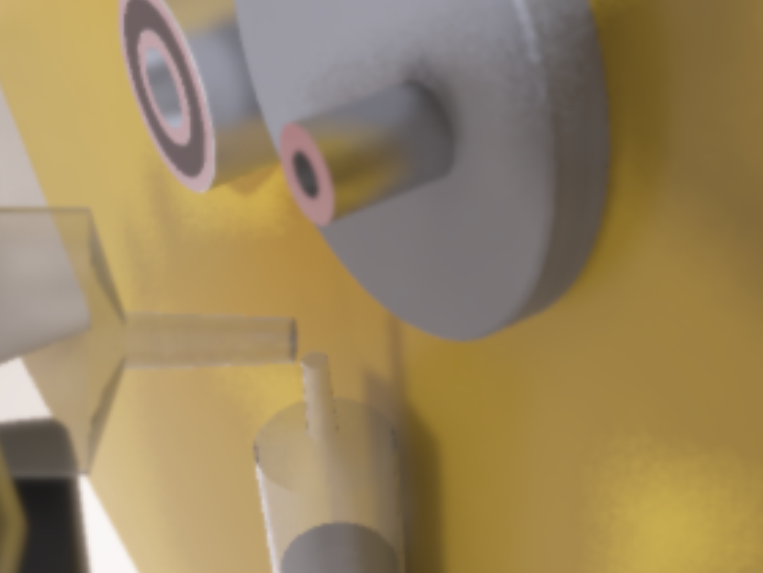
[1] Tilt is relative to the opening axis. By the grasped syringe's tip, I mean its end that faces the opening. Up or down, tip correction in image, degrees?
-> Up 22°

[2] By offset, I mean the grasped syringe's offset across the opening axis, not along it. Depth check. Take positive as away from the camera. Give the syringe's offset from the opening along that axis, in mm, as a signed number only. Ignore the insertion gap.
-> -25

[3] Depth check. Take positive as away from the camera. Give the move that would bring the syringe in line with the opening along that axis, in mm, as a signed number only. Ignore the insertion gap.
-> +25

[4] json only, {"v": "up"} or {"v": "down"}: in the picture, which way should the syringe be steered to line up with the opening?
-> {"v": "up"}

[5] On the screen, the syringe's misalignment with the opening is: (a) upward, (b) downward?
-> (b) downward

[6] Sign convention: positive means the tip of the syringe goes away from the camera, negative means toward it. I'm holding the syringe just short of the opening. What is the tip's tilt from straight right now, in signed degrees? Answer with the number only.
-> -11

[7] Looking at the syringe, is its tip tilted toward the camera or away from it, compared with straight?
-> toward

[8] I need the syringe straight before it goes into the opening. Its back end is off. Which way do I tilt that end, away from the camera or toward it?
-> Toward the camera.
